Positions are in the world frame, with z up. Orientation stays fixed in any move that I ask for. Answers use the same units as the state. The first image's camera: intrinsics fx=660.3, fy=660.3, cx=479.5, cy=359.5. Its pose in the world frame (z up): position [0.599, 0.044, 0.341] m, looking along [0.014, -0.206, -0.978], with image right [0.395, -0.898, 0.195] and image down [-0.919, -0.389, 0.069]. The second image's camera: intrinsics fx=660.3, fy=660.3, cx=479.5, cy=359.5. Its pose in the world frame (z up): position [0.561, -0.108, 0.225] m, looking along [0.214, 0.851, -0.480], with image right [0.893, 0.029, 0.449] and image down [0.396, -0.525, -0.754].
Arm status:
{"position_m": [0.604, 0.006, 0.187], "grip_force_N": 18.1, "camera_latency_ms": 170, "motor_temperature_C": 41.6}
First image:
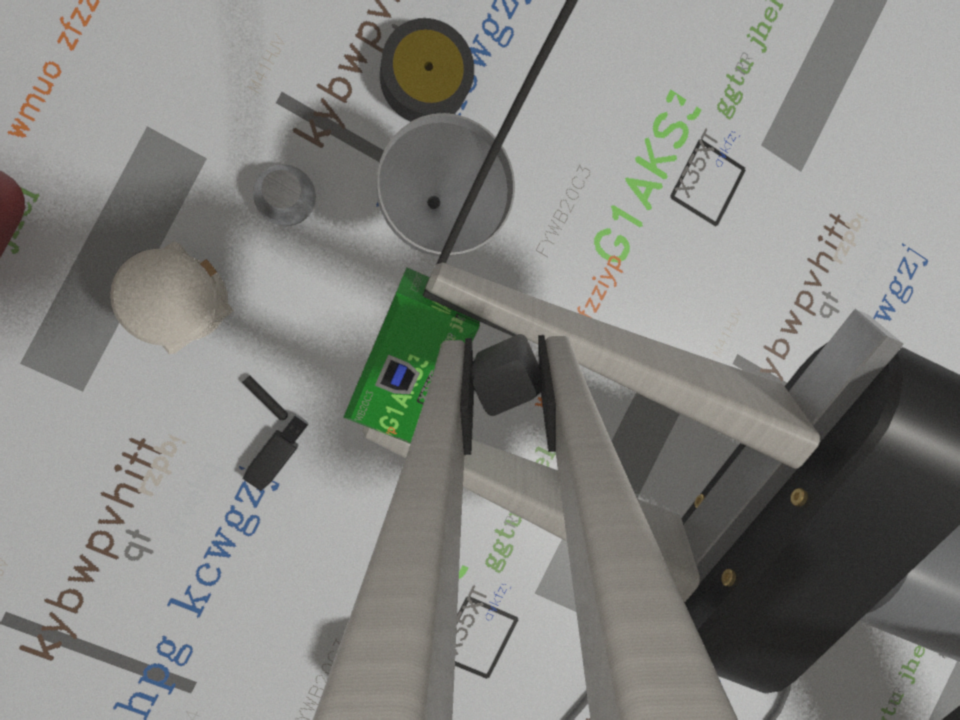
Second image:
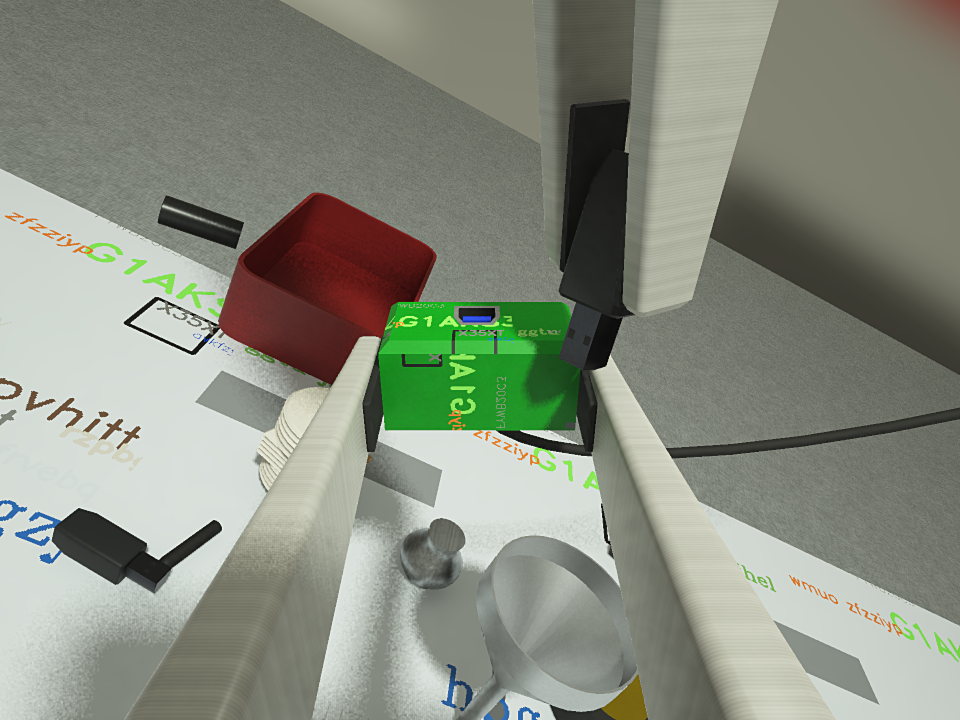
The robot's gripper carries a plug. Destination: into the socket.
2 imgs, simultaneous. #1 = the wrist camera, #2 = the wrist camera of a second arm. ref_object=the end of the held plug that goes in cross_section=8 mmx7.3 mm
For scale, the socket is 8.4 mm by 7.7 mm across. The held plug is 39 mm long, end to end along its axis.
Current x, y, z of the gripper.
[0.604, 0.006, 0.187]
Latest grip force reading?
18.1 N
